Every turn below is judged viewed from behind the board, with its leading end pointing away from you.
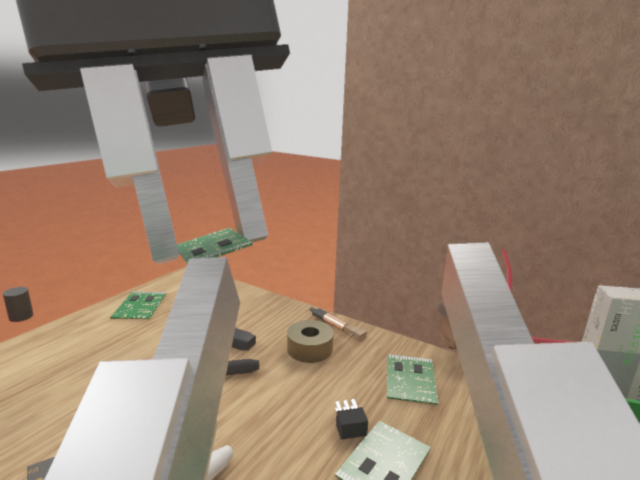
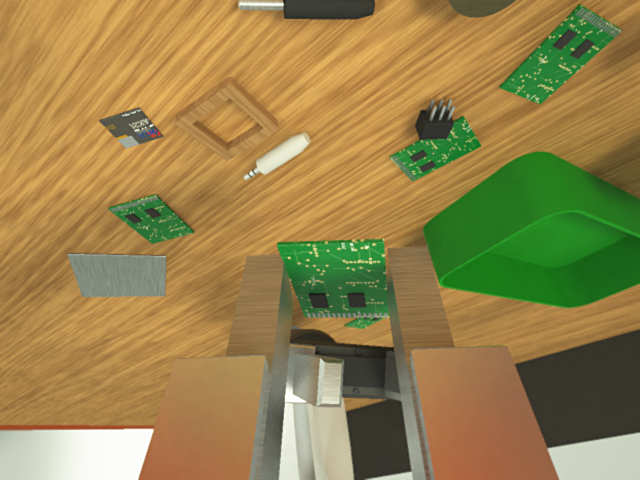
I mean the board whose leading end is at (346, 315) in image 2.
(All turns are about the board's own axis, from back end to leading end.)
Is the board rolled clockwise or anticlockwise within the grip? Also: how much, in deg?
Clockwise, 5°
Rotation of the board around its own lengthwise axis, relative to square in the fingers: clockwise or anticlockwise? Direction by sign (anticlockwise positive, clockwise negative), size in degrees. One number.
-5
